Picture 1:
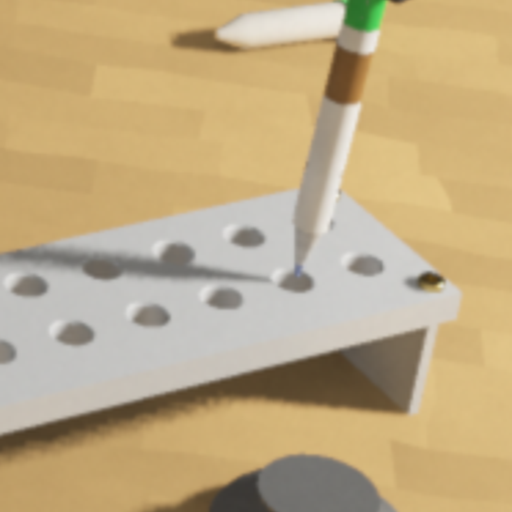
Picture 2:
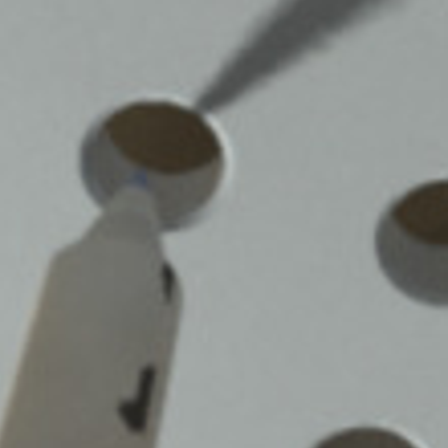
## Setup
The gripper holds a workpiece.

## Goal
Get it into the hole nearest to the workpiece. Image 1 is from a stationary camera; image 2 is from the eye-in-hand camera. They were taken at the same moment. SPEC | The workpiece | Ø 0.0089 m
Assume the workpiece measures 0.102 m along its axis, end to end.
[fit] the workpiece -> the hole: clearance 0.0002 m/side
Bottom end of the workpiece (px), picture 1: [296, 275]
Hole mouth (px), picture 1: [293, 280]
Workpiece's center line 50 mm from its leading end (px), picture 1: [342, 94]
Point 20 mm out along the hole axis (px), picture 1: [307, 211]
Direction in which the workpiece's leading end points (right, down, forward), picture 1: [-0.16, 0.89, 0.42]
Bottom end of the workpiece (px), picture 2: [140, 175]
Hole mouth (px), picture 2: [156, 164]
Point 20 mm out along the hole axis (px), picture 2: [118, 313]
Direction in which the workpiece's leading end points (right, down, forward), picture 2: [0.01, -0.47, 0.88]
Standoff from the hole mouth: 2.1 mm
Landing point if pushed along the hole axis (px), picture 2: [144, 161]
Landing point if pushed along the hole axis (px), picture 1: [295, 282]
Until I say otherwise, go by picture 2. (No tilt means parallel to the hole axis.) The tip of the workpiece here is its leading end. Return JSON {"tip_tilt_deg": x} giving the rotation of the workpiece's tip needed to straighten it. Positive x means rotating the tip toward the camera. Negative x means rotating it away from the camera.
{"tip_tilt_deg": -4}
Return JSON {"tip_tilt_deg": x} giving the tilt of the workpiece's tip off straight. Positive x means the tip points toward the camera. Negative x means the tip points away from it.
{"tip_tilt_deg": 4}
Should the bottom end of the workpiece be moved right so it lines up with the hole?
Yes
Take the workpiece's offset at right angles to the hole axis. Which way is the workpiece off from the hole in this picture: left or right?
left
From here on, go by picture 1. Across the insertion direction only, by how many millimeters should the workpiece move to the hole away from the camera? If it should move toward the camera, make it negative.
+0.6 mm
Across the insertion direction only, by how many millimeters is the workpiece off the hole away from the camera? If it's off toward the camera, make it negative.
-0.6 mm
